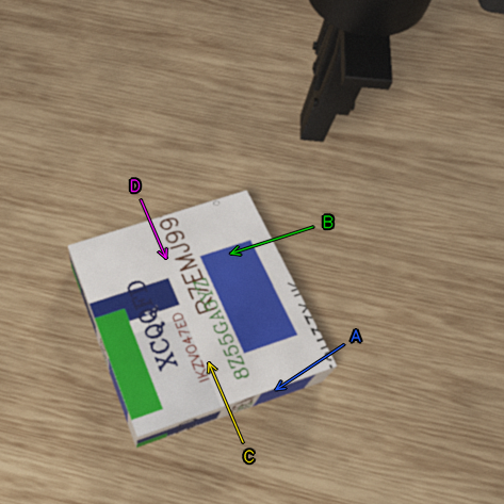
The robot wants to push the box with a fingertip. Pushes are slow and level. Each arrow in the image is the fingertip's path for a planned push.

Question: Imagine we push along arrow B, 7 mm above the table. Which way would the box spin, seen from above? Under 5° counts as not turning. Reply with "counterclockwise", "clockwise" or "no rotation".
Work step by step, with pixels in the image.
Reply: The push goes from [313, 226] to [231, 253].
In the image, it goes mostly left.
The center of mass is at [194, 313]. Projected to the push's height, it's at [192, 318].
The push's line passes above the center of mass.
Pushing left, above the center of mass, turns it counterclockwise.
Answer: counterclockwise
